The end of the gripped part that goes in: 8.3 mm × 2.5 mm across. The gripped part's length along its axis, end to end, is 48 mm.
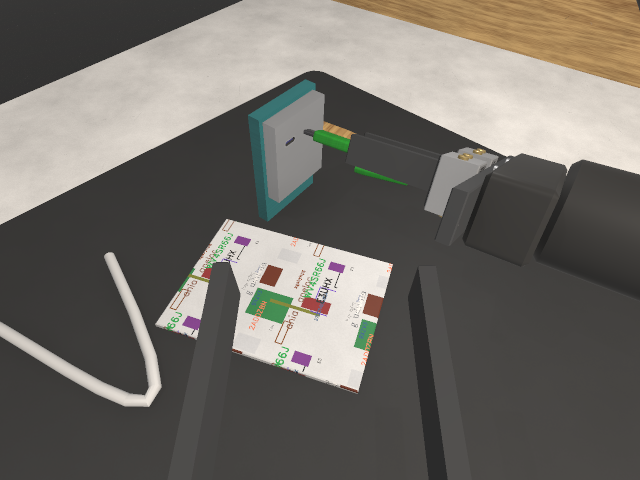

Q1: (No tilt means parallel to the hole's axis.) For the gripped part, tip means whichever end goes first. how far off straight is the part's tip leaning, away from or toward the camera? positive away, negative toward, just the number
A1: -5°
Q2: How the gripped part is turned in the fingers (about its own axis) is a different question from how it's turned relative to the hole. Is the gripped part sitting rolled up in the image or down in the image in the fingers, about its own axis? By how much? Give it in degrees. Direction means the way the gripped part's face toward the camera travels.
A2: Hard to tell from this view: somewhere between 7 degrees up and 25 degrees down. I'd look again from closer, or from another side.
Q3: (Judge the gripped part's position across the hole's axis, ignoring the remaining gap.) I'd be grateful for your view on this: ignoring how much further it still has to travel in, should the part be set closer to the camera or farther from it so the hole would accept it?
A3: farther
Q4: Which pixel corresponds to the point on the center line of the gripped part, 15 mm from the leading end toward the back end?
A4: (329, 139)
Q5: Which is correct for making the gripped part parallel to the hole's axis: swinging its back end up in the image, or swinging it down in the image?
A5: Down
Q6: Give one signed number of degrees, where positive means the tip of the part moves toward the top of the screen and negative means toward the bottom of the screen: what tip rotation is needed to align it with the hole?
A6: 5
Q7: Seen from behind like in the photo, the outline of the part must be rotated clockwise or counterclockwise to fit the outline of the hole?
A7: counterclockwise
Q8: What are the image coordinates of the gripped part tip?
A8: (306, 131)
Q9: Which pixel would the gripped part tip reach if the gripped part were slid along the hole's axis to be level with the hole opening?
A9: (294, 125)
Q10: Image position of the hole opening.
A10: (290, 141)
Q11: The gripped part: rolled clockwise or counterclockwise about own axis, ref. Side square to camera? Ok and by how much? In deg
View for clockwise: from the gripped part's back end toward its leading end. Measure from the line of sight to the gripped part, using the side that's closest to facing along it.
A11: Hard to tell from this view: somewhere between 15 degrees clockwise and 16 degrees counterclockwise. I'd look again from closer, or from another side.
